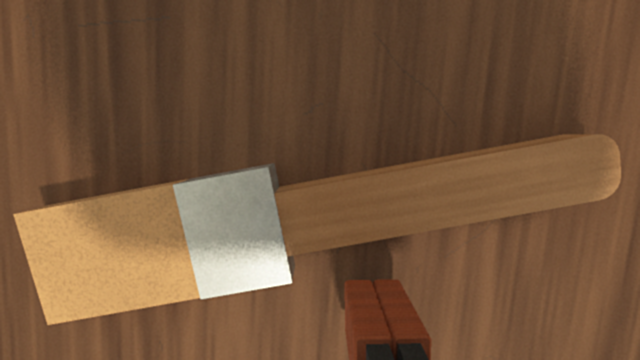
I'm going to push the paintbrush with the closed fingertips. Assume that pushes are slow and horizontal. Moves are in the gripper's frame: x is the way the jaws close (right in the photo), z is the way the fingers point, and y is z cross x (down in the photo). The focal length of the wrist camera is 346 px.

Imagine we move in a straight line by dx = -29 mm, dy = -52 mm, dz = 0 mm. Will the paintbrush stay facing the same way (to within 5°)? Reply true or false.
false

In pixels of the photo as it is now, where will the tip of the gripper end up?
[268, 133]

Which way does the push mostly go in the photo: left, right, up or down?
up
